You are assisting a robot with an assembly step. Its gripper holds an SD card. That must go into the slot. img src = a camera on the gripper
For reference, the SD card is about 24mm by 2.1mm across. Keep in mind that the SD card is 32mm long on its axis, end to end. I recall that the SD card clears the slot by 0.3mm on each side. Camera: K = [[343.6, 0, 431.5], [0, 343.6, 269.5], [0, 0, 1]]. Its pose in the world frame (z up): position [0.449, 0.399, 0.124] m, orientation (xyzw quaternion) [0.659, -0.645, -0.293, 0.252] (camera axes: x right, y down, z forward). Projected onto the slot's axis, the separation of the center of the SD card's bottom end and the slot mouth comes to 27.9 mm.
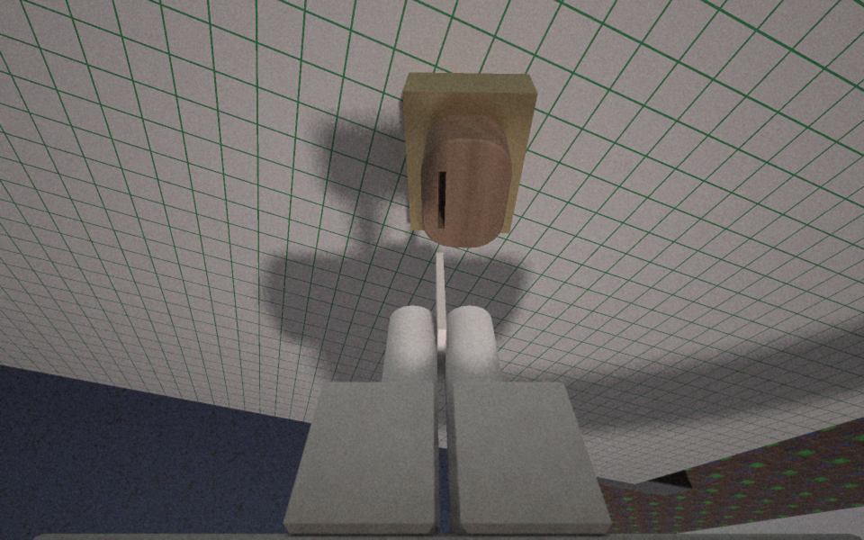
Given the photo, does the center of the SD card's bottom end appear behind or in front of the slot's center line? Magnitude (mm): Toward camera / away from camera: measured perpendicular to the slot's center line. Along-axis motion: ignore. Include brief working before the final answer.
Leading end at (439, 281), slot at (441, 202)
Gap along the axis ≈ 27.9 mm
Pushed straight in, it lands at (442, 228)
Its miss has a component of 26.7 px away from the viewer
Scale that way ≈ 2.17 px/mm
Offset = 26.7 / 2.17 = 12.3 mm
Final answer: Behind, 12.3 mm
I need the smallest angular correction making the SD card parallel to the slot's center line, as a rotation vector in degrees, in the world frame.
[-4, -7, 0]
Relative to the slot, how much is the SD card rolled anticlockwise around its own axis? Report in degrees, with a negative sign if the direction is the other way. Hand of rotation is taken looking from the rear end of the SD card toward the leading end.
0
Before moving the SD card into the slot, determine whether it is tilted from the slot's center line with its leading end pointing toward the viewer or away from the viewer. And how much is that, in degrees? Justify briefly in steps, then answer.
Leading end at (439, 281)
30 mm back along its center line: (441, 355)
If it were straight, that would be at (434, 363)
The difference has a component of 7.4 px toward the viewer
At about 1.94 px/mm, that's 7.4 / 1.94 = 3.8 mm
Its rear end leans asin(3.8 / 30) = 7° that way, so its leading end points away from the viewer
Final answer: Away, 7°
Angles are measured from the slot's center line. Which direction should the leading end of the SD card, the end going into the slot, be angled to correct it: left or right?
right
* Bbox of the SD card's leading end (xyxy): [435, 252, 443, 307]
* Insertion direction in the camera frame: [0.06, -0.71, 0.70]
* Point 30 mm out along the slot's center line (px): (437, 259)
